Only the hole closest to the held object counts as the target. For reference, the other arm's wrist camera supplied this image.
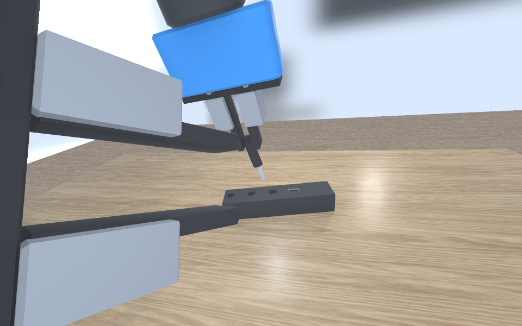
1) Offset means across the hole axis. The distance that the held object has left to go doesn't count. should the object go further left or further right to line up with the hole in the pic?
further right

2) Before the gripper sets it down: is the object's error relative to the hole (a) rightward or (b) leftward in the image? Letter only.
b

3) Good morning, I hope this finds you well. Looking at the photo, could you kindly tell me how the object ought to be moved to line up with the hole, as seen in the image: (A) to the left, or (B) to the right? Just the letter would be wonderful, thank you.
B

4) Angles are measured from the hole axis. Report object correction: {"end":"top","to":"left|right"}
{"end":"top","to":"right"}

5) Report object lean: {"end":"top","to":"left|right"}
{"end":"top","to":"left"}
